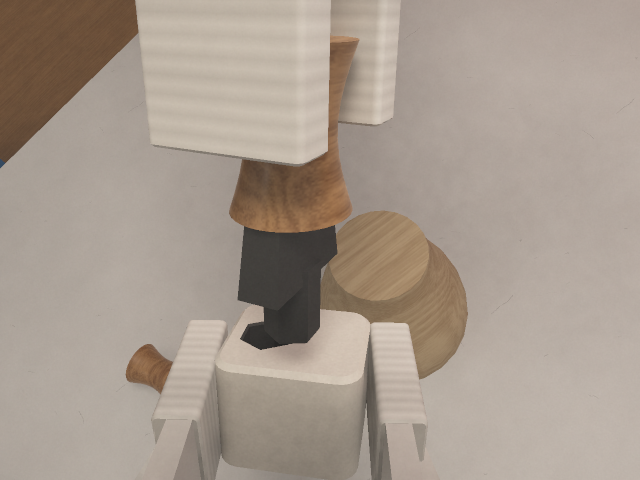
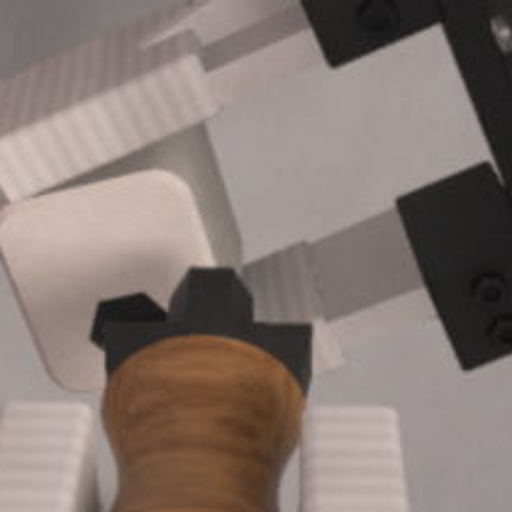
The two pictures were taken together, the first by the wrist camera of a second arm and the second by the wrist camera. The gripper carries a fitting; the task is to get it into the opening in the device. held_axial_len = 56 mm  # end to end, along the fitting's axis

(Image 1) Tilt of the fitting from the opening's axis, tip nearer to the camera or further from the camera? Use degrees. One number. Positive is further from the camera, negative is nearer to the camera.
1
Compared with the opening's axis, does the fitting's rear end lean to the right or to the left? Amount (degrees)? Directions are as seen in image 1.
0°
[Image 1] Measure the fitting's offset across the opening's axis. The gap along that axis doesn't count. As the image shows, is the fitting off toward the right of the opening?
Yes
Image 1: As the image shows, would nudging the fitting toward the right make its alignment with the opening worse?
Yes
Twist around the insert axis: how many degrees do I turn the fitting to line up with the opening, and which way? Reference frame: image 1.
15°, counterclockwise
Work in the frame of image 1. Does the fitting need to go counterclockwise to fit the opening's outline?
Yes
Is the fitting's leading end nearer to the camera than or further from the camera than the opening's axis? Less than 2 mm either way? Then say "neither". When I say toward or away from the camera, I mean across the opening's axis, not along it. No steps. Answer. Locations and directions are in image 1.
nearer
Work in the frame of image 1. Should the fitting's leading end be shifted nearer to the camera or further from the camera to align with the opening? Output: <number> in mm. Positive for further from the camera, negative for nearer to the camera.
17.1
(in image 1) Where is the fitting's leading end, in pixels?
[292, 330]
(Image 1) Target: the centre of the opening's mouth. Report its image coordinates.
[267, 333]
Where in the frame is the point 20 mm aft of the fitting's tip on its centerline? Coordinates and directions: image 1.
[291, 241]
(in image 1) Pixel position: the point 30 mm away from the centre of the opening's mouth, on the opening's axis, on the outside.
[265, 216]
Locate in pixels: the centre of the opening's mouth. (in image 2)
[132, 329]
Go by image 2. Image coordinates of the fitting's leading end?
[211, 296]
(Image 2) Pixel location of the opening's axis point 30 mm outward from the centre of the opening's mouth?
[109, 459]
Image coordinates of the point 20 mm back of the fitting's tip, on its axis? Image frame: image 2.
[205, 382]
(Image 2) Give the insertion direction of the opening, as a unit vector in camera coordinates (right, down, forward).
[0.03, -0.46, 0.89]
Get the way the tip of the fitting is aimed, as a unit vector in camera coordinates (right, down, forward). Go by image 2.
[0.02, -0.46, 0.89]
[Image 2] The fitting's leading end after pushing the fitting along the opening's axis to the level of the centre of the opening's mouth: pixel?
[215, 253]
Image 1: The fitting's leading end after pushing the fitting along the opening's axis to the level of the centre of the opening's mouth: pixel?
[292, 377]
